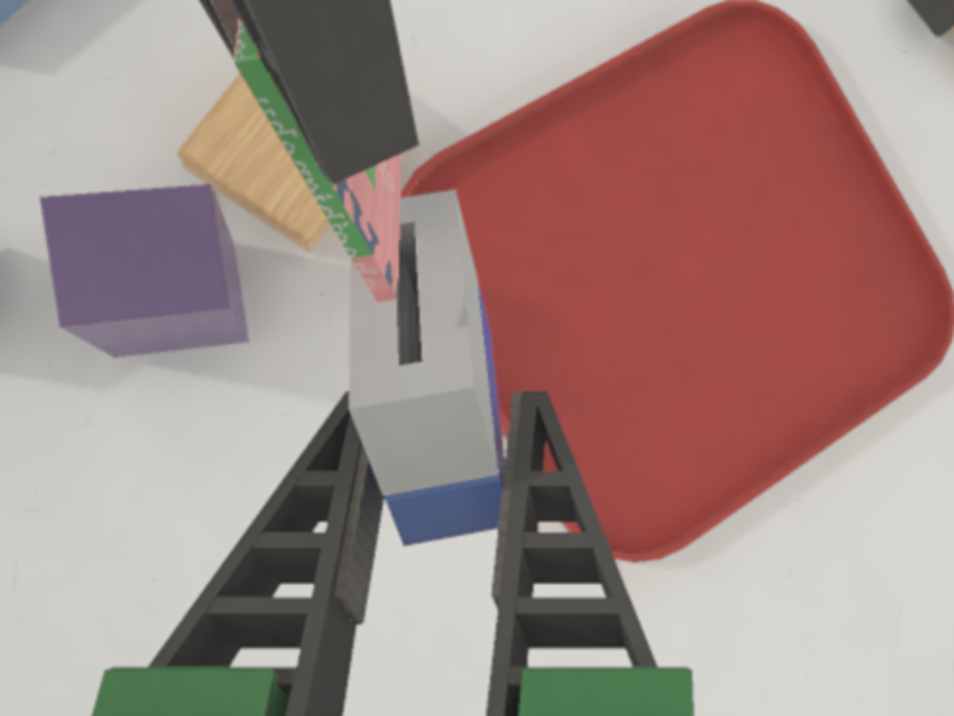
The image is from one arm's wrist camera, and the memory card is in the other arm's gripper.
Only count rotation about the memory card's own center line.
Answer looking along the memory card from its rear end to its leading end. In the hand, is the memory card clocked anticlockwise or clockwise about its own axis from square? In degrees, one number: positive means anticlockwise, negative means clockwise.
-29
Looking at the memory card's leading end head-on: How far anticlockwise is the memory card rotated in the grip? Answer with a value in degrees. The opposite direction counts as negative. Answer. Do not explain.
29
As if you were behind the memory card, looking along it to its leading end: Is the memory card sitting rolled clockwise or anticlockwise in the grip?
Clockwise
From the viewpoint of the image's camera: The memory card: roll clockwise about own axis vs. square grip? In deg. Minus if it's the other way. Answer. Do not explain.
29
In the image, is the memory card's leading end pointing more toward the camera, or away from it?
Away
